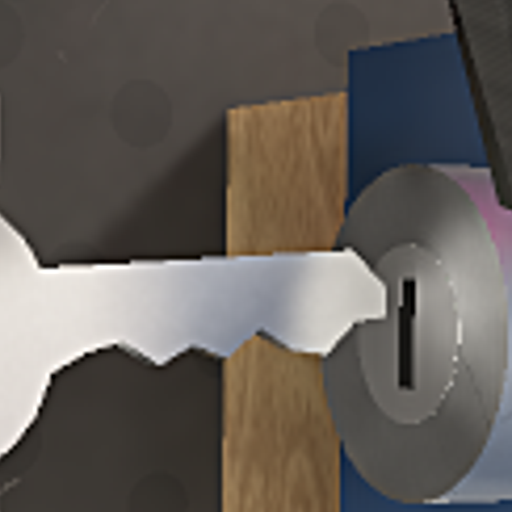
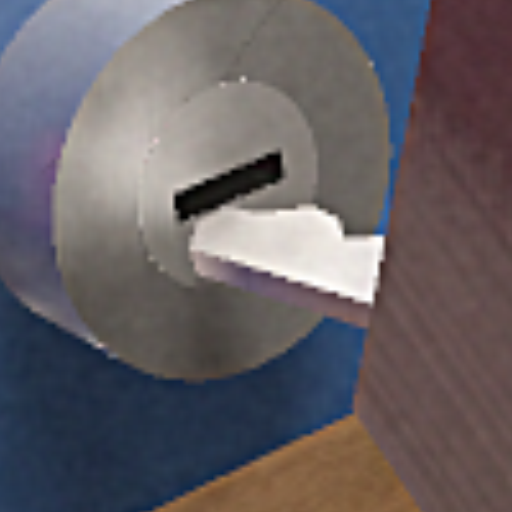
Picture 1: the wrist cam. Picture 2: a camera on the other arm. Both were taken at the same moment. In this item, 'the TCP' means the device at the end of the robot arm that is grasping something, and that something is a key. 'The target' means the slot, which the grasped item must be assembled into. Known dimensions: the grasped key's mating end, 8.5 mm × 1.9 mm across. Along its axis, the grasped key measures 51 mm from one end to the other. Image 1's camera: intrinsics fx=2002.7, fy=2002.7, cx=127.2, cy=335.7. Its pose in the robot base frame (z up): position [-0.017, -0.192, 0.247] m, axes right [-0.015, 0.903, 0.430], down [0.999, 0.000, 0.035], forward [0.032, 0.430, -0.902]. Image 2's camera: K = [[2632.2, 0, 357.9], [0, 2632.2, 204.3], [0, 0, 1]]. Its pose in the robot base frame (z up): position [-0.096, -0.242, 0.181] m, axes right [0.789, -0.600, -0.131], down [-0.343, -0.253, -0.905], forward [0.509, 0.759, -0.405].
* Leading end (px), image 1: (378, 301)
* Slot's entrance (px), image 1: (406, 334)
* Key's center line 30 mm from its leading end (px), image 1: (46, 326)
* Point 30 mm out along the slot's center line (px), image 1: (64, 333)
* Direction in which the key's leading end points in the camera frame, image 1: [0.87, -0.07, 0.48]
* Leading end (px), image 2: (215, 226)
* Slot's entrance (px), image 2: (229, 186)
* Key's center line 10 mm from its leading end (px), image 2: (311, 254)
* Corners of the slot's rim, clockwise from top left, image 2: (172, 193), (279, 149), (284, 179), (177, 224)
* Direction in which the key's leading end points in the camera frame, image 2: [-0.64, -0.17, 0.75]
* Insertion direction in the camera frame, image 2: [-0.60, -0.25, 0.76]
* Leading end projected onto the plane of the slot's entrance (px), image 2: (200, 219)
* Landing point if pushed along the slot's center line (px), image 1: (397, 301)

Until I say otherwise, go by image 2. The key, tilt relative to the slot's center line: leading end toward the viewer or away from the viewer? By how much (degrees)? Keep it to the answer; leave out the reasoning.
Toward, 1 degree

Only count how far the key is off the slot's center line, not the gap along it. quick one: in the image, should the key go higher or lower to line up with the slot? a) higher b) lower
a

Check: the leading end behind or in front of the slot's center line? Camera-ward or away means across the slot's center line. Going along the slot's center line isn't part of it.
In front

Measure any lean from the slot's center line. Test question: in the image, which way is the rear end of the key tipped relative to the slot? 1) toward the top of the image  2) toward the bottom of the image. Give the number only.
1

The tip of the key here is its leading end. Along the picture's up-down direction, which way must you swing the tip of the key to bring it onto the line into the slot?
Upward

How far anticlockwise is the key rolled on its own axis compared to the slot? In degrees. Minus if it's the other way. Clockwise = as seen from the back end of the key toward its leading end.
2
